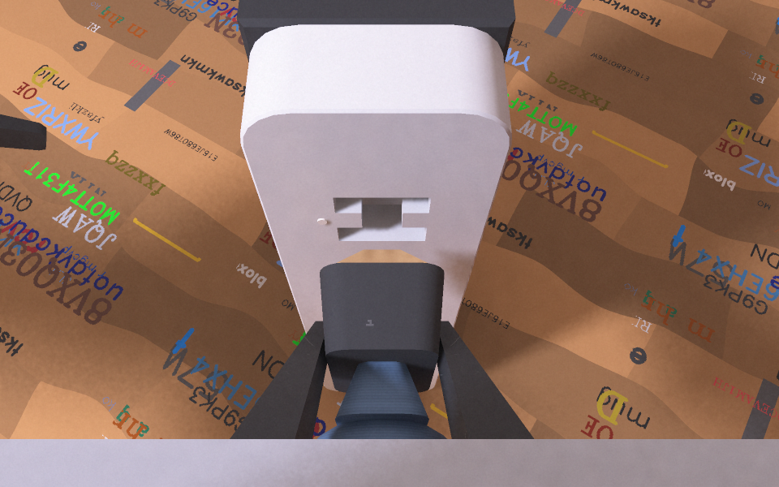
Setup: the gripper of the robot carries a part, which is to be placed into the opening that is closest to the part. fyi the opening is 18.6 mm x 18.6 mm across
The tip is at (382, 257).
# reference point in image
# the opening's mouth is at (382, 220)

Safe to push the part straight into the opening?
Yes. It's lined up and straight, so guide it straight in.

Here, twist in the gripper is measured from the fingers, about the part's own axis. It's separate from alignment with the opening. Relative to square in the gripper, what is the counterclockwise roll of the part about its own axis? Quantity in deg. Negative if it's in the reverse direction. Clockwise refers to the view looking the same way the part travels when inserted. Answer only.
0.0
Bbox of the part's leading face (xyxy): [363, 249, 400, 265]
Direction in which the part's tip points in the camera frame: [0.00, -0.89, 0.45]
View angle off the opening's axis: 61.9°
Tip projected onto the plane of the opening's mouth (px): (382, 220)
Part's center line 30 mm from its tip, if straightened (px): (382, 412)
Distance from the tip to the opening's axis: 0.0 mm
